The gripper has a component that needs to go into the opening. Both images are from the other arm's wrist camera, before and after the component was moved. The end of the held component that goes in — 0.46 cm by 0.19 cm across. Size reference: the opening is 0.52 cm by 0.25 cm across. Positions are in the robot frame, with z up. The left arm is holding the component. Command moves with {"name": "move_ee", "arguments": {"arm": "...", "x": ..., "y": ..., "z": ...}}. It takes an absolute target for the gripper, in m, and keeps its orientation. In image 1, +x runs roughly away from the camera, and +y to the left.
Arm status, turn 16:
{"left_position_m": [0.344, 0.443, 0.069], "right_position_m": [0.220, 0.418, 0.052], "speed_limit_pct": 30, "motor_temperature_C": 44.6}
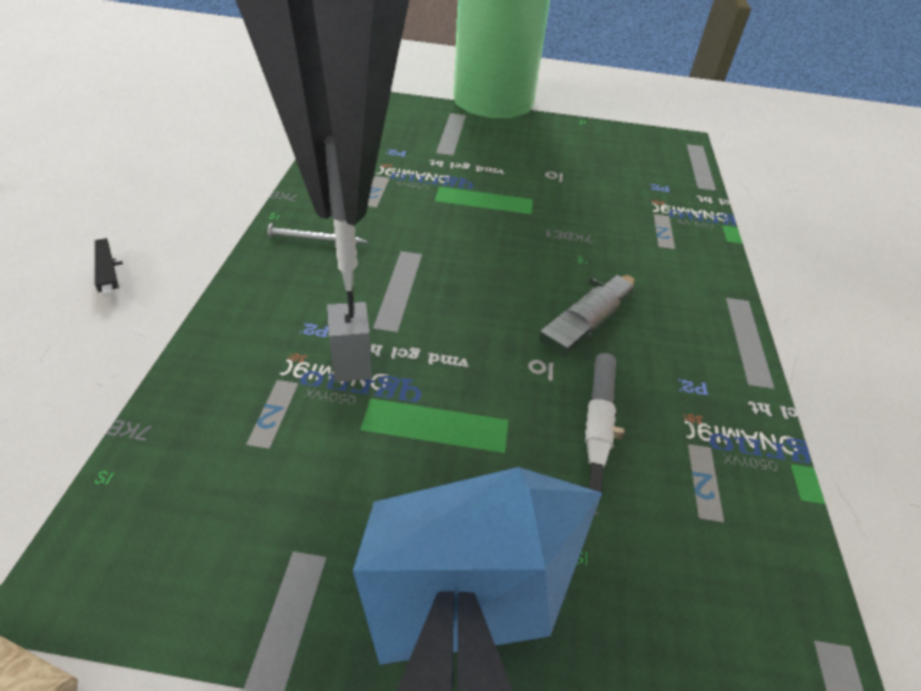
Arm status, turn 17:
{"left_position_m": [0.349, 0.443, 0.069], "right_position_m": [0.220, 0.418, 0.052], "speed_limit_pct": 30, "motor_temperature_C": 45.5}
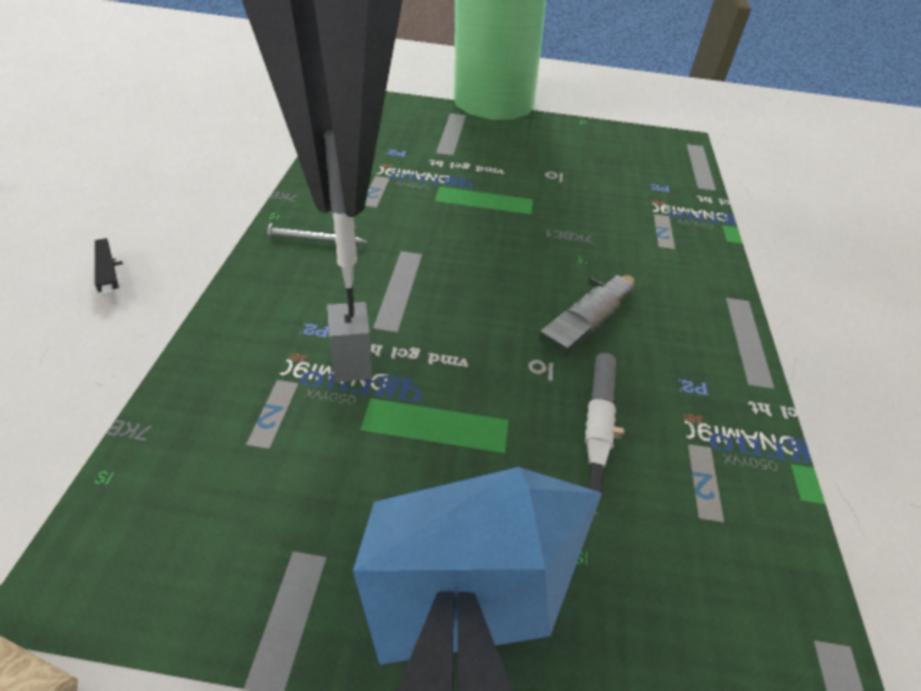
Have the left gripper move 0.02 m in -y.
{"name": "move_ee", "arguments": {"arm": "left", "x": 0.349, "y": 0.423, "z": 0.069}}
